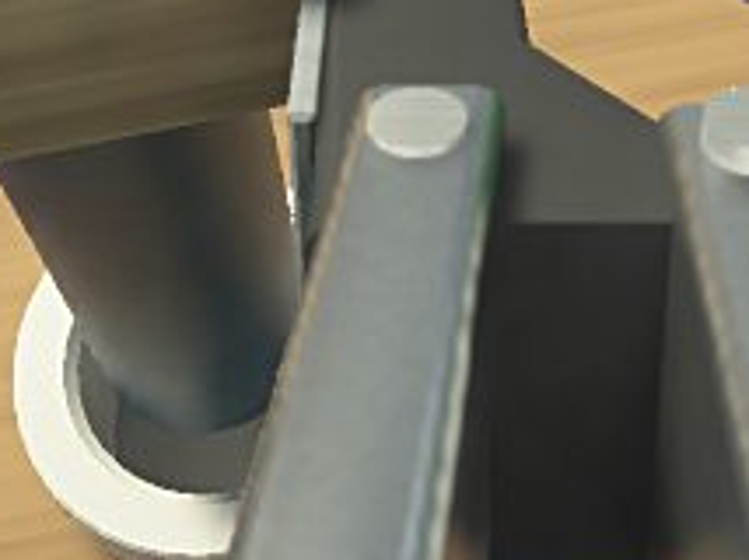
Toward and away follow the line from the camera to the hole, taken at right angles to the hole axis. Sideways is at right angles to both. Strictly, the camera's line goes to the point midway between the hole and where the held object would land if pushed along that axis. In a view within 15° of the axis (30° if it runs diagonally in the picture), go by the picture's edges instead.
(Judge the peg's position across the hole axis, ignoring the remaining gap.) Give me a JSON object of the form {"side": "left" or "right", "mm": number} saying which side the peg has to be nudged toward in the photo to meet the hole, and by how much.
{"side": "left", "mm": 1}
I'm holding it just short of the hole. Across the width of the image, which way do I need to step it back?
To the left.
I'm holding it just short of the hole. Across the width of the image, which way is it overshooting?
To the right.
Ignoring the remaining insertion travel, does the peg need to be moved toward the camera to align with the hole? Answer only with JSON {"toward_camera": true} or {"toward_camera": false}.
{"toward_camera": true}
